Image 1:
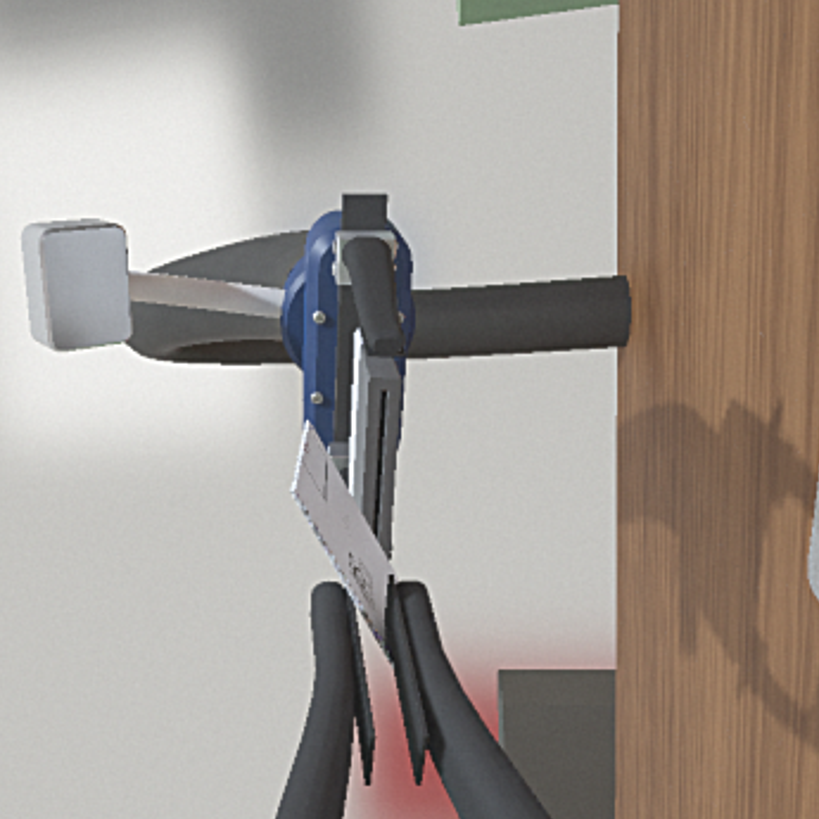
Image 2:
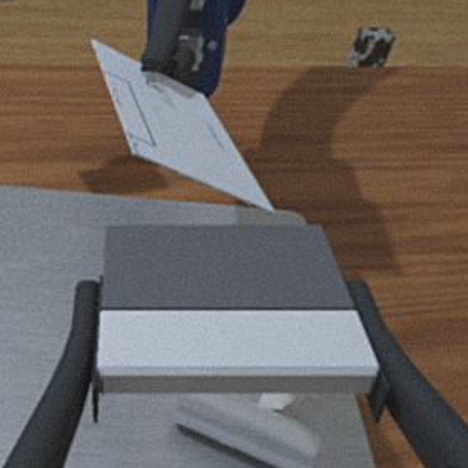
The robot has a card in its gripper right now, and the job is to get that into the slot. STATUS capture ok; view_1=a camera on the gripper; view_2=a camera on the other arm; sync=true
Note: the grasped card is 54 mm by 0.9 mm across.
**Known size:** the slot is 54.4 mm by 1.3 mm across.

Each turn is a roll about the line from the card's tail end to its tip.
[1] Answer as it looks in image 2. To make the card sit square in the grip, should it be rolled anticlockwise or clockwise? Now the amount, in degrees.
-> 30 degrees anticlockwise
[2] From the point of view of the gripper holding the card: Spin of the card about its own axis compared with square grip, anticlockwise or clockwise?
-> anticlockwise
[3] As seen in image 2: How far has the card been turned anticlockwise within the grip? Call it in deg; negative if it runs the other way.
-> -30
